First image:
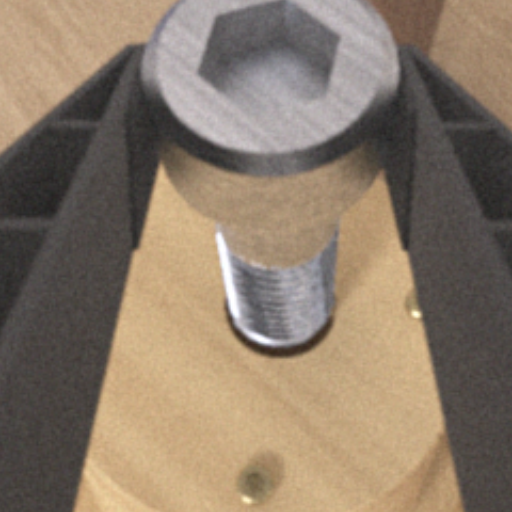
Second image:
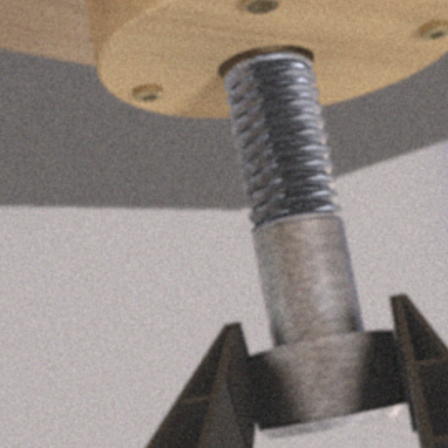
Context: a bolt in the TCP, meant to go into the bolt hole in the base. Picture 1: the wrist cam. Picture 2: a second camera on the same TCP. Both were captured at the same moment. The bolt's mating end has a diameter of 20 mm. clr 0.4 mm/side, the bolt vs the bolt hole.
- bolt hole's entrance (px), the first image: (280, 305)
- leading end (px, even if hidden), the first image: (280, 295)
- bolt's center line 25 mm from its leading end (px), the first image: (277, 238)
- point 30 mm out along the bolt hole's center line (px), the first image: (282, 219)
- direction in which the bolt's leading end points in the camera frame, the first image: [0.02, 0.56, 0.83]
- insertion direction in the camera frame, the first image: [-0.01, 0.64, 0.77]
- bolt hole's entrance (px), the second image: (266, 65)
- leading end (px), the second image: (268, 72)
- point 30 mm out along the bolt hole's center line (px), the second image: (289, 205)
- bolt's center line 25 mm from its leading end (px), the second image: (289, 184)
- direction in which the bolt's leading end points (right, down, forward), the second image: [-0.18, -0.98, 0.09]
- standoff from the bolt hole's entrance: 1 mm
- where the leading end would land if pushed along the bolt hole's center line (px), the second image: (267, 67)
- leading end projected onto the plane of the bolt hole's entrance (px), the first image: (280, 298)
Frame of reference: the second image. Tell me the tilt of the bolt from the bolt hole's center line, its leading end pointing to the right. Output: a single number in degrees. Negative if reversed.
-1.1
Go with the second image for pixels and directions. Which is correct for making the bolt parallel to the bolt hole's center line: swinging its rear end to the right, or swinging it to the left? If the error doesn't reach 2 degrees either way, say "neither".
neither
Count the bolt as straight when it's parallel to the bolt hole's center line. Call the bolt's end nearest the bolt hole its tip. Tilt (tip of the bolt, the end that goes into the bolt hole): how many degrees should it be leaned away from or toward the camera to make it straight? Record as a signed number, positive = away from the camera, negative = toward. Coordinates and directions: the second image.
-5.6°
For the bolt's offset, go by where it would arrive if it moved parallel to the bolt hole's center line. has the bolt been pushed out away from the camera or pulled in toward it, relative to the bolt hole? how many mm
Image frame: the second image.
pushed out away from the camera, 1 mm
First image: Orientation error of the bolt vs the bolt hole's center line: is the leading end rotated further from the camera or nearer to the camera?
further
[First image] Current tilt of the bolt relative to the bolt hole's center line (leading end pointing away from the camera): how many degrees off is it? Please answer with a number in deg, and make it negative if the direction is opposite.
5.5
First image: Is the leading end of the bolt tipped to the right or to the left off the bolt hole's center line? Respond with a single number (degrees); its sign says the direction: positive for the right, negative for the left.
1.5
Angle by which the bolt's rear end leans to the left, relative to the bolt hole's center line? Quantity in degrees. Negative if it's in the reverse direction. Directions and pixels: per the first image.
1.5
